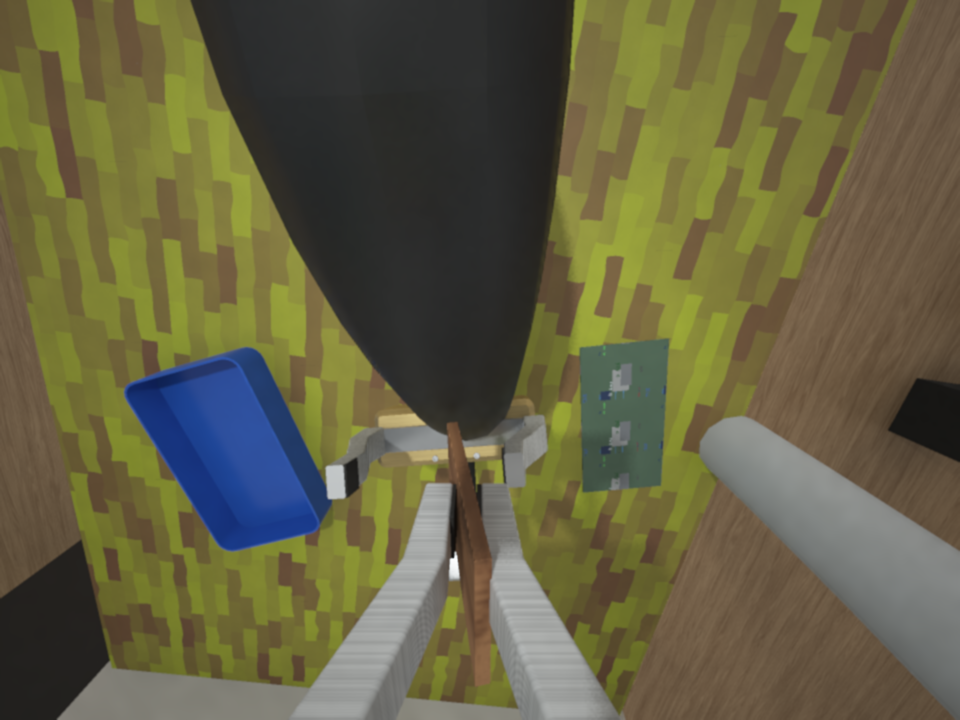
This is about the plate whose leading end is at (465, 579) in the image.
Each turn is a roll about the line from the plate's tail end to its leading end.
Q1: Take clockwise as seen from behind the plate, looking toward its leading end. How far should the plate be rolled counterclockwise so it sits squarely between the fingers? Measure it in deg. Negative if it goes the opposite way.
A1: -11
